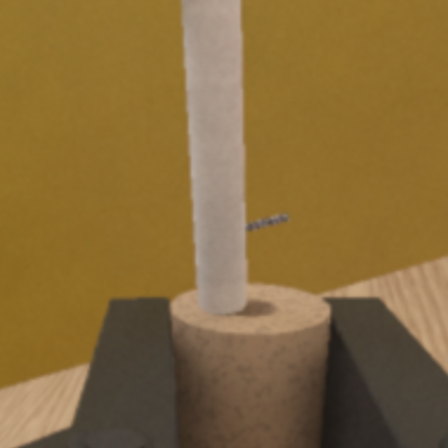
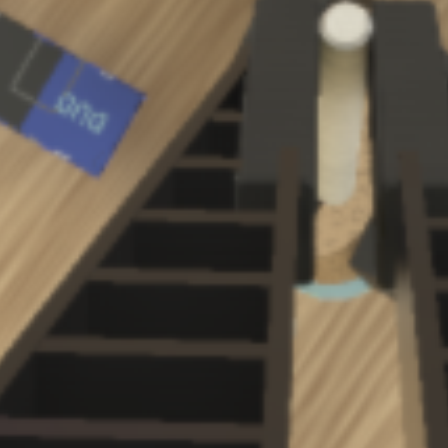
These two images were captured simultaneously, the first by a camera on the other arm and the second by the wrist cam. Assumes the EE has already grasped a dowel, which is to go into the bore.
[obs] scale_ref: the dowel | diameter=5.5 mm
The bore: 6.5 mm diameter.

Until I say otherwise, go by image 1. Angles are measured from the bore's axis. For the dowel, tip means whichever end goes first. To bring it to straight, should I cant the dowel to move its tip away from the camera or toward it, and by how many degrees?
Tip toward the camera, 12°
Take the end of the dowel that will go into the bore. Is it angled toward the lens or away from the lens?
Away from the lens
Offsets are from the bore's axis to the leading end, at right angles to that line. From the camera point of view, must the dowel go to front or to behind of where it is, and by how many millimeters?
To behind, 1.8 mm
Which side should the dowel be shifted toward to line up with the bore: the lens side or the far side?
the far side
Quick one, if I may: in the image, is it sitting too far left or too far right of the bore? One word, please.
left
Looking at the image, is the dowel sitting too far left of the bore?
Yes
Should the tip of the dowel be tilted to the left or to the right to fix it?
The tip should be tilted to the left.
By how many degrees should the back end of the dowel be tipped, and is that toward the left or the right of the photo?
3°, toward the right.
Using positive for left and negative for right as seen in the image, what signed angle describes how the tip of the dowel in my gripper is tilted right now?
-3°
